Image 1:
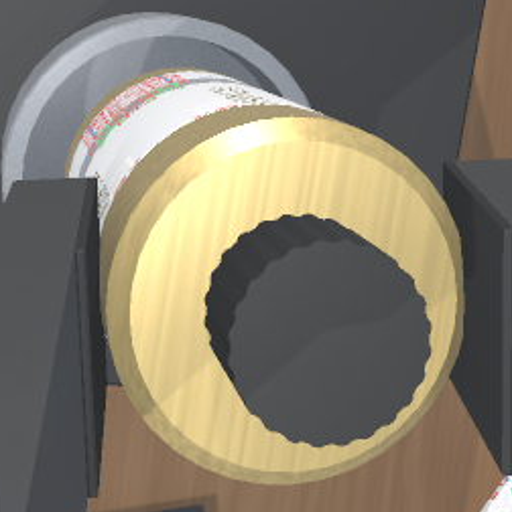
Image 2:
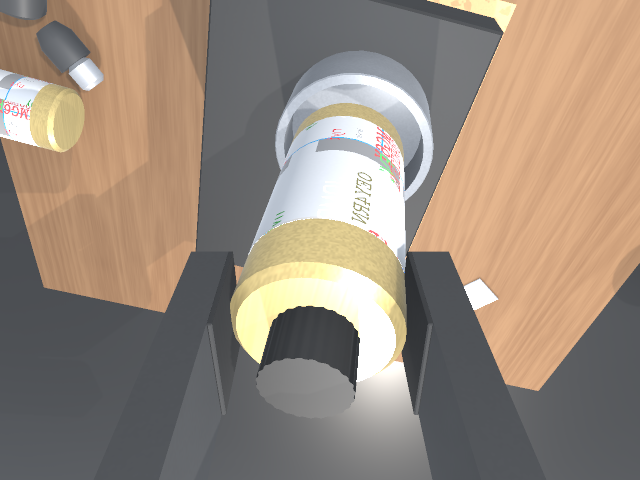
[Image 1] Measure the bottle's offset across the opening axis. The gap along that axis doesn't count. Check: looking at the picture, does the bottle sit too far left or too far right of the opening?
Too far right
